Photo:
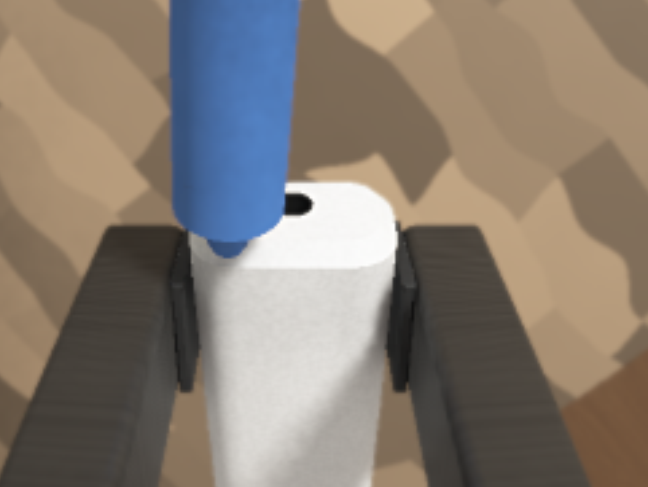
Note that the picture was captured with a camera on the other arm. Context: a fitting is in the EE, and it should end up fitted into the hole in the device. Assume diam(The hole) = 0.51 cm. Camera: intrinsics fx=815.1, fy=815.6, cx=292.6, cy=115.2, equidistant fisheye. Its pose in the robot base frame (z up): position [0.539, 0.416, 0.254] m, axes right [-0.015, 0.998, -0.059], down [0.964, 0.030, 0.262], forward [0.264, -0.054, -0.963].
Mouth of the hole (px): (292, 204)
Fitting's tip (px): (227, 247)
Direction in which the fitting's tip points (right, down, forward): [-0.07, 0.85, 0.52]
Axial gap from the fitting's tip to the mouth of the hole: 0.000 m
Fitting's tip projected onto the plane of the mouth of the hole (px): (227, 249)
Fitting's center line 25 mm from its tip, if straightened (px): (216, 37)

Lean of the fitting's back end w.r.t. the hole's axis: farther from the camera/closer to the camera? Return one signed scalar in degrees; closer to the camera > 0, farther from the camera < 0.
+2.4

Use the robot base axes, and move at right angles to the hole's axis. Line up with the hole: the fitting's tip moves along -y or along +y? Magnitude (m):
+y, 0.007 m

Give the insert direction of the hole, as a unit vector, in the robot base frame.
[0.97, 0.00, -0.24]

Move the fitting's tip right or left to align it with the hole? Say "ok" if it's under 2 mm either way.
Right

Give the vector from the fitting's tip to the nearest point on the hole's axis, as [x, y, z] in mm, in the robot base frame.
[-2.2, 6.6, -8.9]

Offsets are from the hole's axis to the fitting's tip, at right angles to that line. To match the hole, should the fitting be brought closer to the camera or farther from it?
Farther

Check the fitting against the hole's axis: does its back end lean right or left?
Right

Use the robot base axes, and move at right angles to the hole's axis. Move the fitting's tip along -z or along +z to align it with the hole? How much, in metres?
-z, 0.009 m
